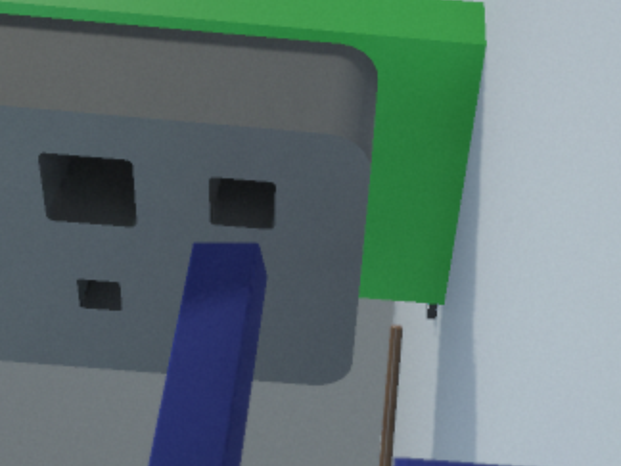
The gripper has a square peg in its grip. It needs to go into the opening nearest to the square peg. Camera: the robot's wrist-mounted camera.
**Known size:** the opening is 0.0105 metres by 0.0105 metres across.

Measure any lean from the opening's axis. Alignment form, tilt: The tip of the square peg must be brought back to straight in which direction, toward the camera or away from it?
The tip must be brought back 11° away from the camera.
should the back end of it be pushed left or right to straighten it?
left
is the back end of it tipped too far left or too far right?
right
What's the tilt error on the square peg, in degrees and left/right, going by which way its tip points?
2° left
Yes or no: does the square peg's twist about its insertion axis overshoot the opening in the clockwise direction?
No
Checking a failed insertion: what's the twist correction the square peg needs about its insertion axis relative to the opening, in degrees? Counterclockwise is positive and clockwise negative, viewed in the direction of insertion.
-7°
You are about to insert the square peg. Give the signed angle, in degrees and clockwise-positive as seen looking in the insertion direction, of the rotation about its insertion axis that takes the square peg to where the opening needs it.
+7°
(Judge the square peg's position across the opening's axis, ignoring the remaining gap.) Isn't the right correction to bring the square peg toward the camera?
Yes
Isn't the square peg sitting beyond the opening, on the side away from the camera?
Yes
